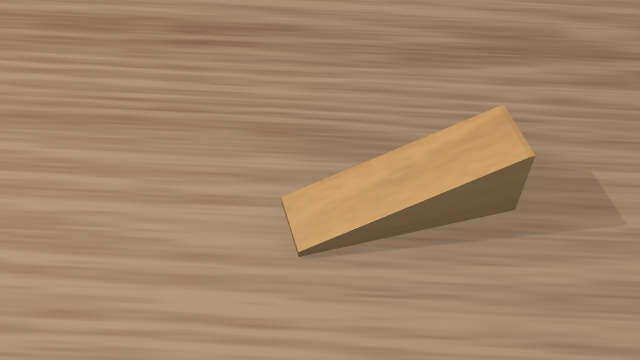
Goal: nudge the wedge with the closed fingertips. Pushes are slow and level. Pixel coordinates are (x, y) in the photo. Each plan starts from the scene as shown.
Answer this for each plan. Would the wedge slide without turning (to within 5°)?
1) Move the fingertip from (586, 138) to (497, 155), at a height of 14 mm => Yes
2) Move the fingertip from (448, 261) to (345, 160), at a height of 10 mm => No
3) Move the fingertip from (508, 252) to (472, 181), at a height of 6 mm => No
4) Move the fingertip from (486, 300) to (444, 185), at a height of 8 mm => No
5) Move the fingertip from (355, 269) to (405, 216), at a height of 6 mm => No
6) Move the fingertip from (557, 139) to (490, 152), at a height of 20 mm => Yes
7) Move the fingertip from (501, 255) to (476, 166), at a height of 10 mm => No
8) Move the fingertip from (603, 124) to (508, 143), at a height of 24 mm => Yes
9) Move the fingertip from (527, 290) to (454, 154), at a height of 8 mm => No
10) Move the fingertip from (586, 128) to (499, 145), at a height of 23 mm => Yes
